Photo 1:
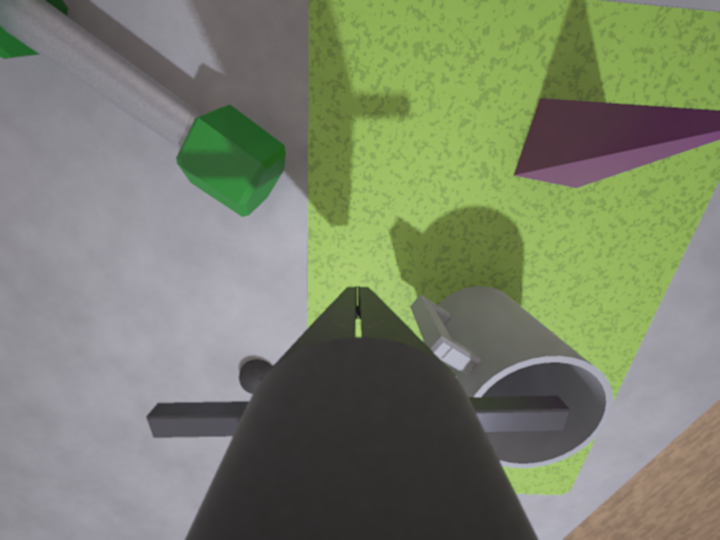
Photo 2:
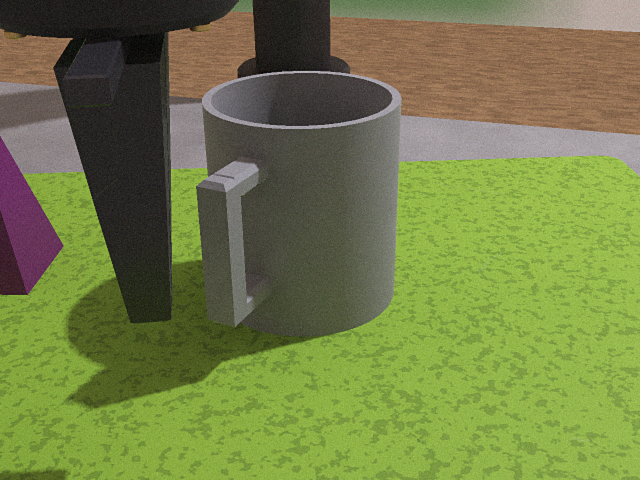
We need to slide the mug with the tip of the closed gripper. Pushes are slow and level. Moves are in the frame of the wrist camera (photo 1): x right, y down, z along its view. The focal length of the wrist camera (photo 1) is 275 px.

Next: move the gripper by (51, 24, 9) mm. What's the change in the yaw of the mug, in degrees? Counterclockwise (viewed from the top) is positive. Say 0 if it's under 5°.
0

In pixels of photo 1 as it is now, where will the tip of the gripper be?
(440, 331)

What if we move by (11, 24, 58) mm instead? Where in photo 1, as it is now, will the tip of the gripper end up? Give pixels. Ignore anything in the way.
(372, 318)
